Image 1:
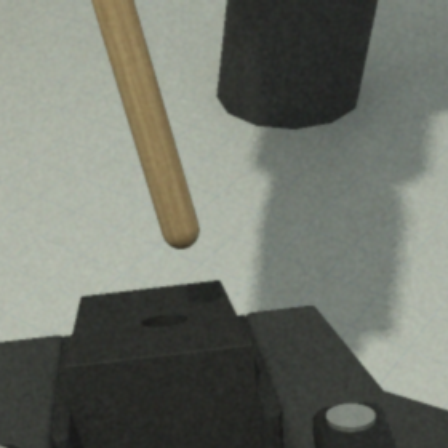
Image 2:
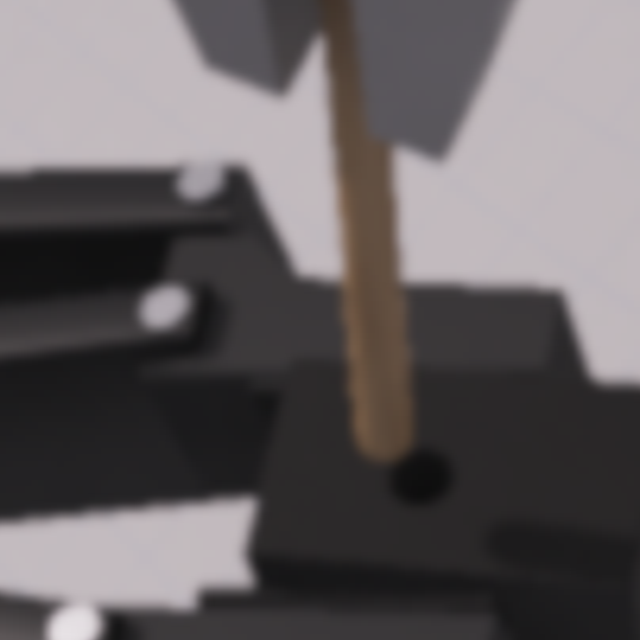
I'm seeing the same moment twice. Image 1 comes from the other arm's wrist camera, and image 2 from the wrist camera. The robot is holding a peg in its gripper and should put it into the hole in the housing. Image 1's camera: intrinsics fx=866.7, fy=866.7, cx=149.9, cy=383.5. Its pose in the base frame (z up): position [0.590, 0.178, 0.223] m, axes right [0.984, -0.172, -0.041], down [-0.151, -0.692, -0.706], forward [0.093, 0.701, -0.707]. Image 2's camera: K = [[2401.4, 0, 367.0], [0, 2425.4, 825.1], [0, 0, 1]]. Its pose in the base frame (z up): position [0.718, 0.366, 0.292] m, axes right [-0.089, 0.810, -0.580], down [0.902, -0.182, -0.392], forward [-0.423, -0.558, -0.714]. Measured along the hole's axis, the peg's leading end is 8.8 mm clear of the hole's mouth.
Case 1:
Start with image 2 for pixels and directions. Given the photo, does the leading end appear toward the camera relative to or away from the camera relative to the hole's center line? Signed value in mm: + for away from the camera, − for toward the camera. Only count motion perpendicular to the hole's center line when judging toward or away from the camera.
-3
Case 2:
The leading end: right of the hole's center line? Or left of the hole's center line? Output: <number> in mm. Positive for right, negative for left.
-2
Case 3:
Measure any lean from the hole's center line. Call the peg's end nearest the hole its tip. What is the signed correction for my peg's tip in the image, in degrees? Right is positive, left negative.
7°
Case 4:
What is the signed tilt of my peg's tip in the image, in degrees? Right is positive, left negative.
-7°
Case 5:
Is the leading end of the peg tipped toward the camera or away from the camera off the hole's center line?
Toward
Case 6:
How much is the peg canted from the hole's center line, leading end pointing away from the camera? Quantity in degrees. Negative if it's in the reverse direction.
-8
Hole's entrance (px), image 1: (164, 320)
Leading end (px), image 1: (186, 248)
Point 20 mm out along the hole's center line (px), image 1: (145, 155)
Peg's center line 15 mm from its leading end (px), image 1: (149, 123)
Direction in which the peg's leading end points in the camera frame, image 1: [0.30, 0.92, 0.25]
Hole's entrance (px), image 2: (421, 477)
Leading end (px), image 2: (386, 452)
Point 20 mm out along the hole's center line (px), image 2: (386, 334)
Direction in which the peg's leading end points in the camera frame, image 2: [0.06, 0.58, 0.81]
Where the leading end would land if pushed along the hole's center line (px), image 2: (401, 511)
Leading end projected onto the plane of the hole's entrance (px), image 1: (193, 319)
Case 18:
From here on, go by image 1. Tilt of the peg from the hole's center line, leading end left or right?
Right
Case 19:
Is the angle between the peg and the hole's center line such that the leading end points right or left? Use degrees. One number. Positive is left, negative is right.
-11
